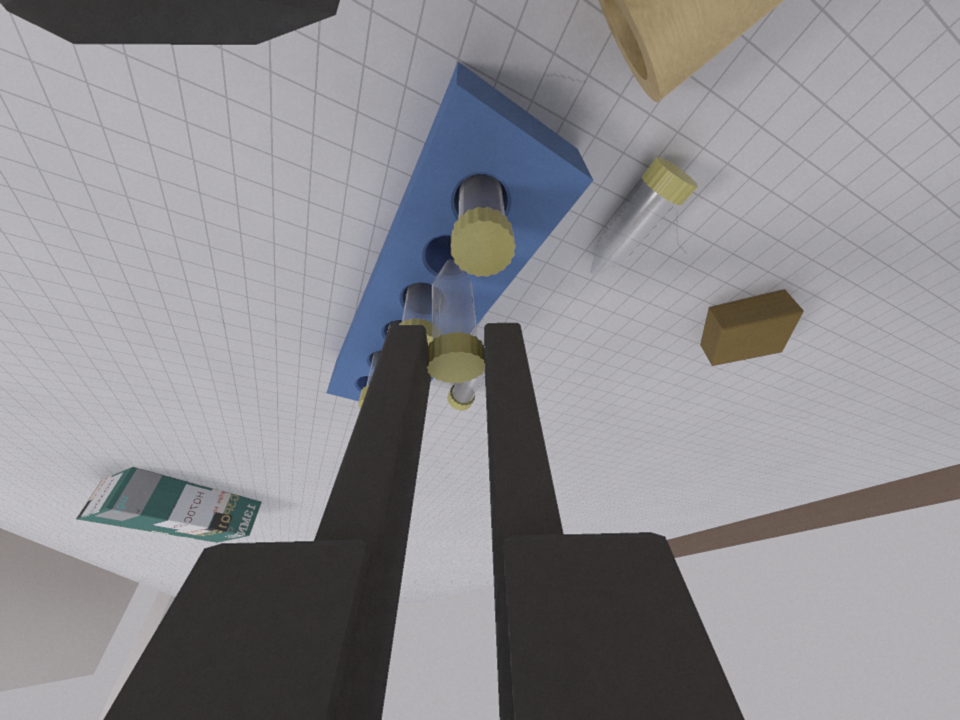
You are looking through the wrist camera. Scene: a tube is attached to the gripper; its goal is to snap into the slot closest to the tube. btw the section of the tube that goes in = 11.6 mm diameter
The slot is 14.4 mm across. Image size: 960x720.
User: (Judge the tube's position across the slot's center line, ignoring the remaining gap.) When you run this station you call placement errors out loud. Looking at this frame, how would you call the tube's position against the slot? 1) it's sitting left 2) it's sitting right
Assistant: 2
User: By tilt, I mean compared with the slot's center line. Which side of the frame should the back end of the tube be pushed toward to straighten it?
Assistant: Left
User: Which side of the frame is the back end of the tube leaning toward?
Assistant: Right
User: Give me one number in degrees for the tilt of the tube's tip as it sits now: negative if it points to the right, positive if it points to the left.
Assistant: +4°
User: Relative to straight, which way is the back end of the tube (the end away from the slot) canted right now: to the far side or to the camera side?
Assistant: Far side
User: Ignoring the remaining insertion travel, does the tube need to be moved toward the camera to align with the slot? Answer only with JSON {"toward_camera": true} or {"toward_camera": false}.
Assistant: {"toward_camera": true}
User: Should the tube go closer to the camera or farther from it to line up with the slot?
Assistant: Closer
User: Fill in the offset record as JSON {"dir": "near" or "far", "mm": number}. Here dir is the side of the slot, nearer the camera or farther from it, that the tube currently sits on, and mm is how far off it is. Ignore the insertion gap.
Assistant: {"dir": "far", "mm": 1.4}
